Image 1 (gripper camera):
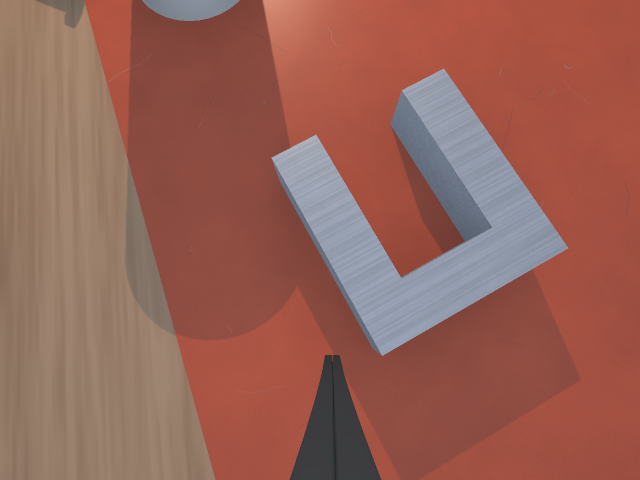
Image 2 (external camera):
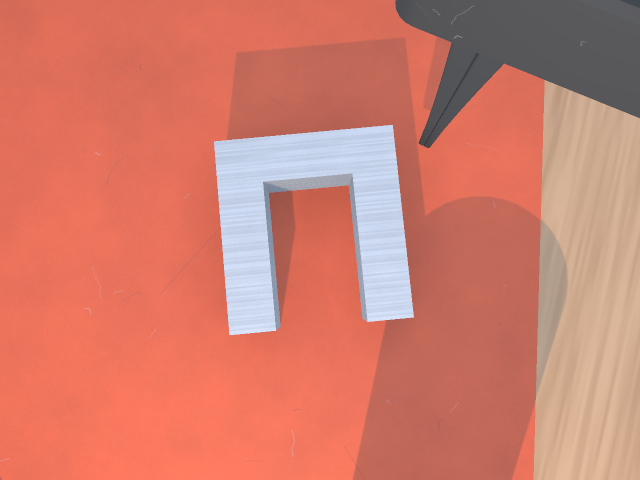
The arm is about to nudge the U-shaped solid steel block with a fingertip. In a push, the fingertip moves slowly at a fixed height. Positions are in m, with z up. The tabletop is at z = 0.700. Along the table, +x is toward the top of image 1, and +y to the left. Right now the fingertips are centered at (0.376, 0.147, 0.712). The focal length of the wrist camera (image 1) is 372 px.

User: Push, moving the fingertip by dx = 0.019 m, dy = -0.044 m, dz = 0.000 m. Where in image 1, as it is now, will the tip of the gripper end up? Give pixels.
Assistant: (430, 321)

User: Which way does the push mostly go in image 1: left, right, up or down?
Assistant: right

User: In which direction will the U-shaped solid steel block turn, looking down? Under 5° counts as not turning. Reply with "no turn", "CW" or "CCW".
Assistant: CCW
